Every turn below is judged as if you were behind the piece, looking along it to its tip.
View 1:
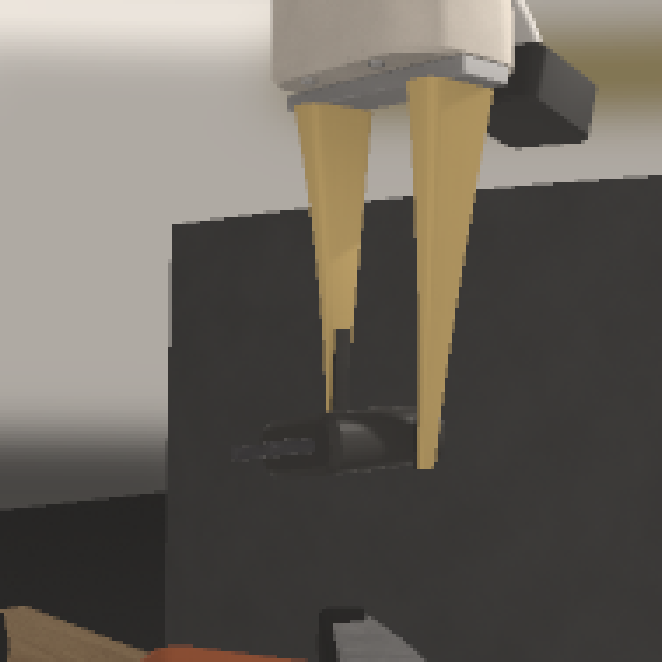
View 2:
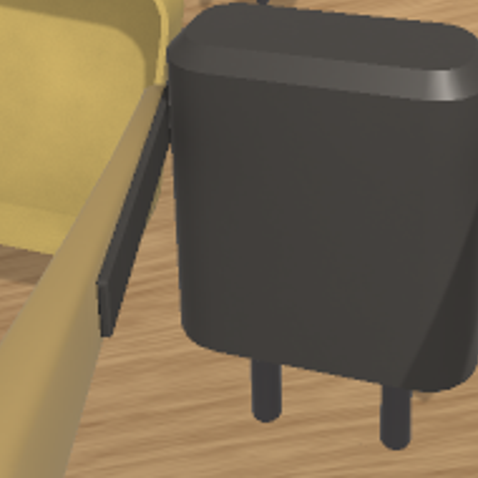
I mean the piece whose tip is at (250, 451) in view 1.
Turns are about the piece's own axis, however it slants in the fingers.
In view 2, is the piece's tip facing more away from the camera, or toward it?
Away
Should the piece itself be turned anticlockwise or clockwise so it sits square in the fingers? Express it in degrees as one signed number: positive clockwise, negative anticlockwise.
-14
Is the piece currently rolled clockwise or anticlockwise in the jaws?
Clockwise
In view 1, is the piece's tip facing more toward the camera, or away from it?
Toward
